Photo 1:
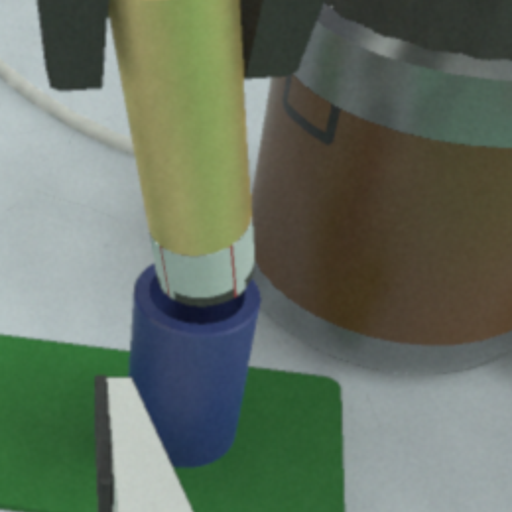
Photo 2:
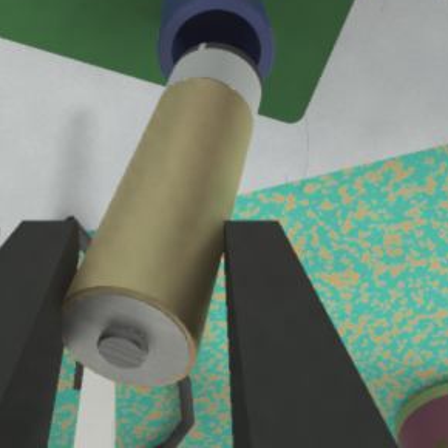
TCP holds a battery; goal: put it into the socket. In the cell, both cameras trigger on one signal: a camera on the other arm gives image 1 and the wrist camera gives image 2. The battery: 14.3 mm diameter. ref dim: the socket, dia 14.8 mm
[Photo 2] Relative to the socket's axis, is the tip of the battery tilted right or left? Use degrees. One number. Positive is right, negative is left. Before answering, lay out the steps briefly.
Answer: Tip at [217, 81]
50 mm back along its center line: [124, 342]
If it were straight, that would be at [237, 303]
The difference has a component of 118.3 px left
At about 10.6 px/mm, that's 118.3 / 10.6 = 11.2 mm
Its tail end leans asin(11.2 / 50) = 13° that way, so its tip points right
So: 13
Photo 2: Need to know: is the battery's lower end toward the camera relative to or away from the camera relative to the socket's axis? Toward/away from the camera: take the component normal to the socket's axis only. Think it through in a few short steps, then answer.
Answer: Photo 2: tip at [217, 81], socket at [216, 52]
Photo 1: tip at [205, 269], socket at [197, 291]
Let g be the gap along the axis, d the offset away from photo 2's camera, and s the offset to the right in photo 2
s ≈ -0.2 mm
In photo 2 it looks 4.7 mm out along the axis: 0.37 g + 0.93 d = 4.7
In photo 1 it looks 3.4 mm out along the axis: 0.76 g - 0.6 d + 0.26 s = 3.4
Solving: g = 6.5 mm, d = 2.5 mm
So: Away
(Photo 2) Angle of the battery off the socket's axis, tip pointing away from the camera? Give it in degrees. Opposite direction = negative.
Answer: -6
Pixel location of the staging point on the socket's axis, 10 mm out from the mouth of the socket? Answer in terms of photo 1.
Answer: [203, 240]
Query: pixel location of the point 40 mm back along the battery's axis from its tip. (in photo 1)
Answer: [176, 37]
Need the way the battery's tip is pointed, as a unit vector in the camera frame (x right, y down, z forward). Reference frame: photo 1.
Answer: [0.19, 0.58, 0.79]
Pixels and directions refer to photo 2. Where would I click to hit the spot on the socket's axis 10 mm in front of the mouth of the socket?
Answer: [218, 76]
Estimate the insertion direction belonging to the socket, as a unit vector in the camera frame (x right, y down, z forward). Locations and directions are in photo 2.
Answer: [0.00, -0.40, 0.92]
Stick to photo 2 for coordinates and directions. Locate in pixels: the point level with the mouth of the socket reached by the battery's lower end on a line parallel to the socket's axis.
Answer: [216, 66]
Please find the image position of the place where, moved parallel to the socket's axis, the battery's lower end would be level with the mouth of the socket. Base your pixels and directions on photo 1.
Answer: [201, 302]
